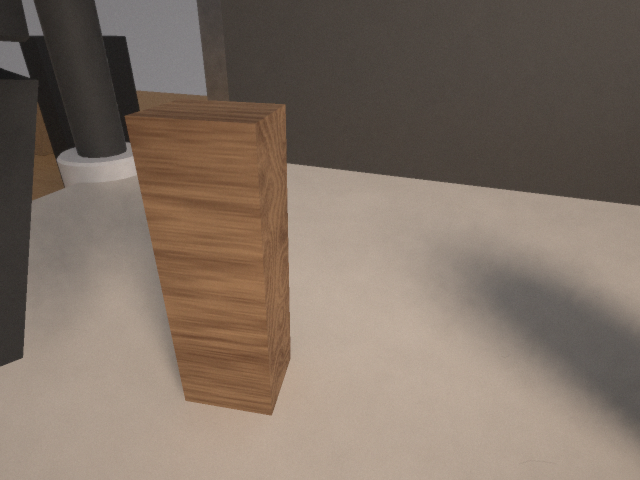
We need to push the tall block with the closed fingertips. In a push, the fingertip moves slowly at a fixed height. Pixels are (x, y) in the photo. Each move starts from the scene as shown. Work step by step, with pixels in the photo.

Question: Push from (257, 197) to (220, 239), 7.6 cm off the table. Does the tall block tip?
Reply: Center of mass: (229, 269)
The push is 7.6 cm up, and the edge of the base is 1.7 cm past the center of mass.
Tipping takes table friction over about 0.2, and most tables have more.
Answer: Yes.

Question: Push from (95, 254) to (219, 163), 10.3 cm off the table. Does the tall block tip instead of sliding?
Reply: Center of mass: (229, 269)
The push is 10.3 cm up, and the edge of the base is 1.7 cm past the center of mass.
Tipping takes table friction over about 0.2, and most tables have more.
Answer: Yes.
